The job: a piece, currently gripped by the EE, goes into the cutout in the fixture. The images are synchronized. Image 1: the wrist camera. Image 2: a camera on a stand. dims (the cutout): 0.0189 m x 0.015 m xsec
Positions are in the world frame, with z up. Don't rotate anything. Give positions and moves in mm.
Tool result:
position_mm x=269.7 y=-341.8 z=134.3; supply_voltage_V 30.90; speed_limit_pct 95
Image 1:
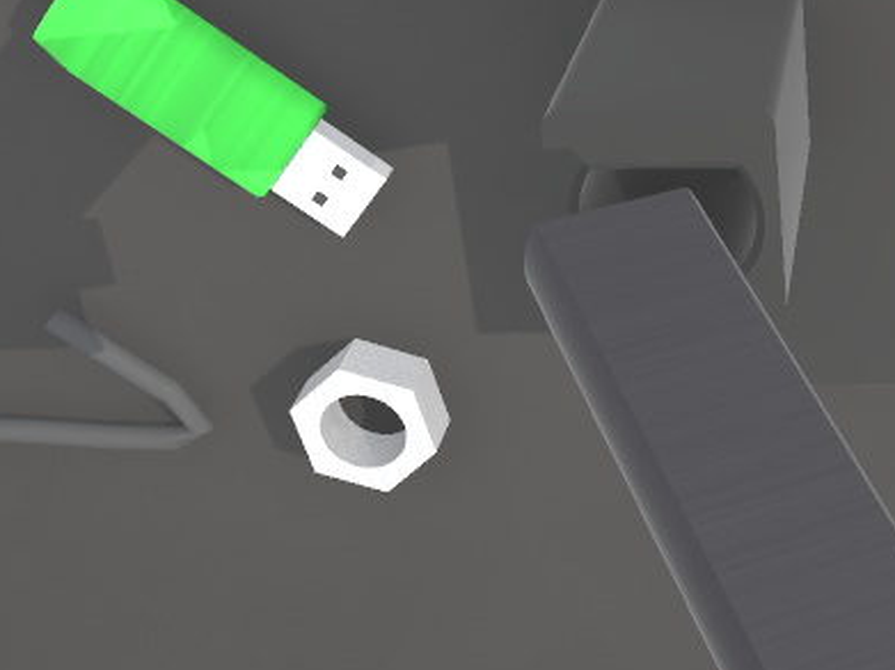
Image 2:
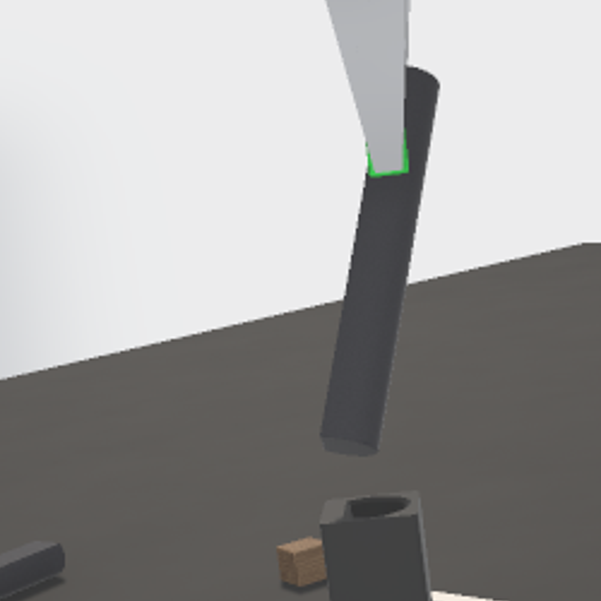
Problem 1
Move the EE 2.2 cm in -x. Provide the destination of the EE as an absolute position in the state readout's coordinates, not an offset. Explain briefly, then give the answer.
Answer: Now at x=269.7 y=-341.8 z=134.3
Move by x=-22.0 y=0.0 z=0.0
x: 269.7 - 22.0 = 247.7
y: -341.8 + 0.0 = -341.8
z: 134.3 + 0.0 = 134.3
So: x=247.7 y=-341.8 z=134.3
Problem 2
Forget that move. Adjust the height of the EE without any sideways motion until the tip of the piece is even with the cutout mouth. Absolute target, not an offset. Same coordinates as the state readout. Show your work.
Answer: Now at x=269.7 y=-341.8 z=134.3
Move by x=0.0 y=0.0 z=-16.7
x: 269.7 + 0.0 = 269.7
y: -341.8 + 0.0 = -341.8
z: 134.3 - 16.7 = 117.6
So: x=269.7 y=-341.8 z=117.6
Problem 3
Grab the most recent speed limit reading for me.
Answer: 95%
